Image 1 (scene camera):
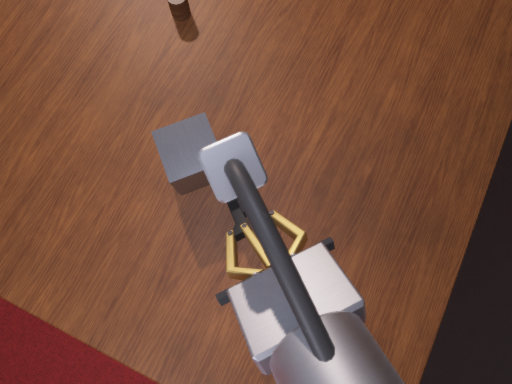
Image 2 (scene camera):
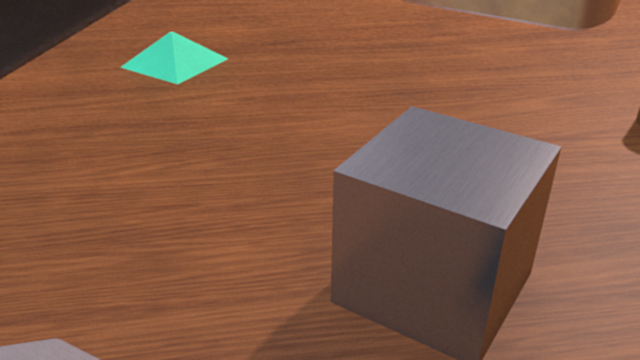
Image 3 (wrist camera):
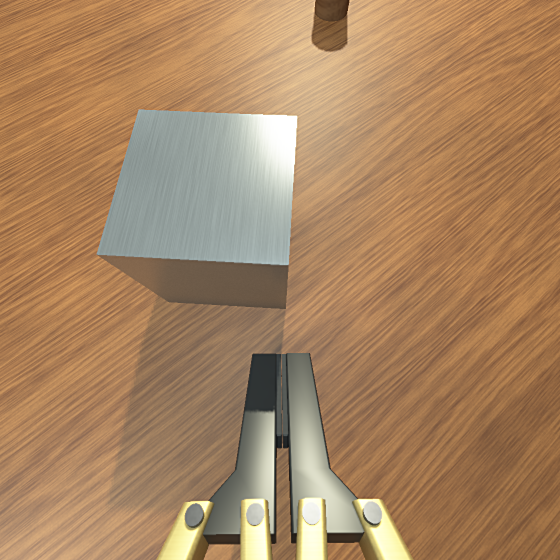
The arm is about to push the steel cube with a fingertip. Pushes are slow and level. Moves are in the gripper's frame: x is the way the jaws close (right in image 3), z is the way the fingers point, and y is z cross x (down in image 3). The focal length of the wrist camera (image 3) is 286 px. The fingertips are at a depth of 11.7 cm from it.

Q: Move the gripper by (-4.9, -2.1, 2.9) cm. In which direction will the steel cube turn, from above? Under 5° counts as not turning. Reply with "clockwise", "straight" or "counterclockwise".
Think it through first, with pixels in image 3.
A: The push goes from (281, 360) to (170, 281).
In image 3, it goes mostly left.
The center of mass is at (222, 223). Projected to the push's height, it's at (230, 243).
The push's line passes below the center of mass.
Pushing left, below the center of mass, turns it clockwise.
Answer: clockwise

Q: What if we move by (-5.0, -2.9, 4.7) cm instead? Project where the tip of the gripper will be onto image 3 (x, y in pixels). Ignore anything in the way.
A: (177, 245)
